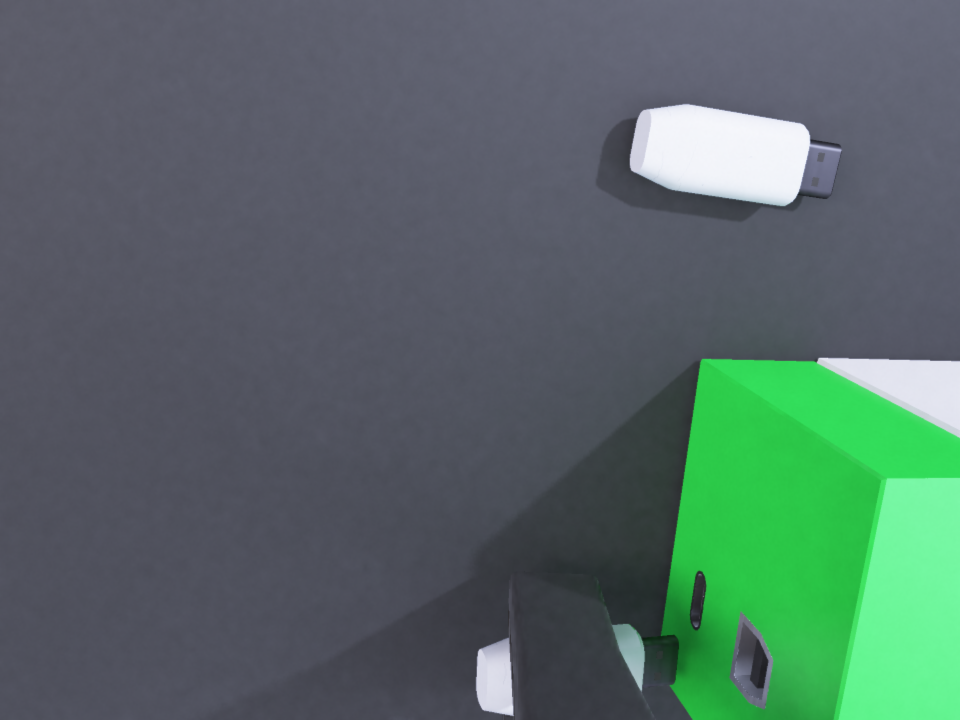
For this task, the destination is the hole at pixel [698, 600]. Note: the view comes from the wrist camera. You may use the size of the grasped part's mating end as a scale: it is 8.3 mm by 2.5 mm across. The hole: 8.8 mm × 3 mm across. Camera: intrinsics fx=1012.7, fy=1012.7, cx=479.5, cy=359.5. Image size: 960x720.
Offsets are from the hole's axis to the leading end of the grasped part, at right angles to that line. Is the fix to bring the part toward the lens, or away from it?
Toward the lens, 3.8 mm.
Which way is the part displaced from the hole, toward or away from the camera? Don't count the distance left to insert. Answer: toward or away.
away
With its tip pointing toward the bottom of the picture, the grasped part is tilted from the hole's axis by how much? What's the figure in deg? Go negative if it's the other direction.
-3
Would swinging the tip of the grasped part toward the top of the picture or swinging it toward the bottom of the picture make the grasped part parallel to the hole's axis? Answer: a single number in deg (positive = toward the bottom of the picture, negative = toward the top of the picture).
+3
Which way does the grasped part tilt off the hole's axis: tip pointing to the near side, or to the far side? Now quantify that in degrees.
1 degree to the far side
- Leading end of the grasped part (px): [674, 659]
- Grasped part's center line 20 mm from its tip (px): [554, 672]
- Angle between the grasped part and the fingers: 75 degrees
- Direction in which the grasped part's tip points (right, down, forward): [0.96, -0.02, 0.26]
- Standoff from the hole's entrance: 3.2 mm
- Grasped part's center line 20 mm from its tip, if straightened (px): [552, 665]
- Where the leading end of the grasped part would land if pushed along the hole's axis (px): [693, 658]
